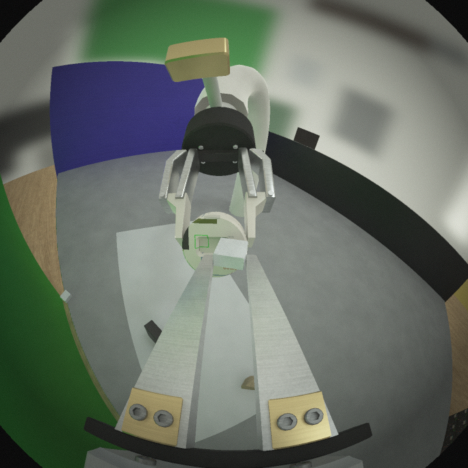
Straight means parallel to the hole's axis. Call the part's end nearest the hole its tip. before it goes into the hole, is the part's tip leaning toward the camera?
yes
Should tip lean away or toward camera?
away
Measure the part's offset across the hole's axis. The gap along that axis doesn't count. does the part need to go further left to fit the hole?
yes
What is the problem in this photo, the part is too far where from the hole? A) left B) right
B
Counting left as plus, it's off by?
-14.2 mm
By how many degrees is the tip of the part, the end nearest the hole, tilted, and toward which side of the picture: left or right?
8° to the right
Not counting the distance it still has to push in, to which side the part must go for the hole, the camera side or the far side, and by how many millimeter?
To the far side, 5.0 mm.
